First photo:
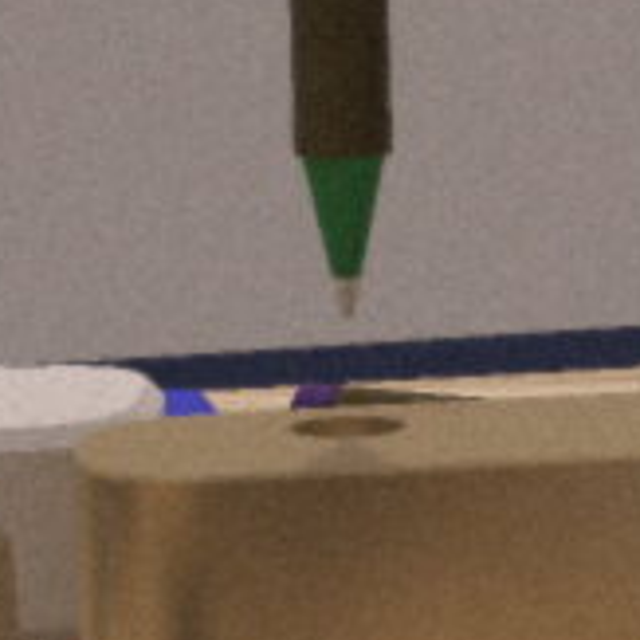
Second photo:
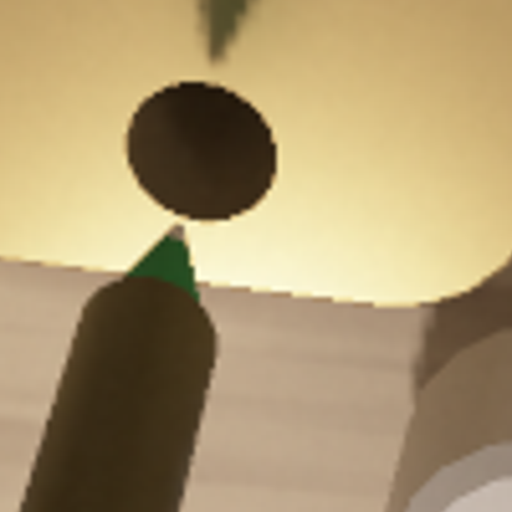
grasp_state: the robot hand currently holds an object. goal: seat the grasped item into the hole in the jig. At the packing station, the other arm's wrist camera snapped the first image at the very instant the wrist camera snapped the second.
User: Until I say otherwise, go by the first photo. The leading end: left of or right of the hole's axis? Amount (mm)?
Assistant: right, 0.3 mm
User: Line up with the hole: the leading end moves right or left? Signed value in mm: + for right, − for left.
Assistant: -0.3
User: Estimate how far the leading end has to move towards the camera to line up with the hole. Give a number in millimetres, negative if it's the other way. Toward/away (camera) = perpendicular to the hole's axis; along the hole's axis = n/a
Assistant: 0.7
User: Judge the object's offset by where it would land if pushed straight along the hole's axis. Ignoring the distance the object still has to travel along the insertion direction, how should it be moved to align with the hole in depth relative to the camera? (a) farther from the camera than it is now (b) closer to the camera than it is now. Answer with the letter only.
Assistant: b
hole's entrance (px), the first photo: [347, 426]
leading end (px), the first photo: [347, 317]
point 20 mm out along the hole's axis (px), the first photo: [342, 223]
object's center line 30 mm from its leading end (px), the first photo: [339, 10]
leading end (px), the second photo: [178, 228]
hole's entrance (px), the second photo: [201, 153]
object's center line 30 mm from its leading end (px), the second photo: [118, 446]
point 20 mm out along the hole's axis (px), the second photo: [165, 282]
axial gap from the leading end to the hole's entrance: 10.7 mm
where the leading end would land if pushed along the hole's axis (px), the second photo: [196, 161]
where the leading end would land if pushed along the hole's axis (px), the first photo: [350, 425]
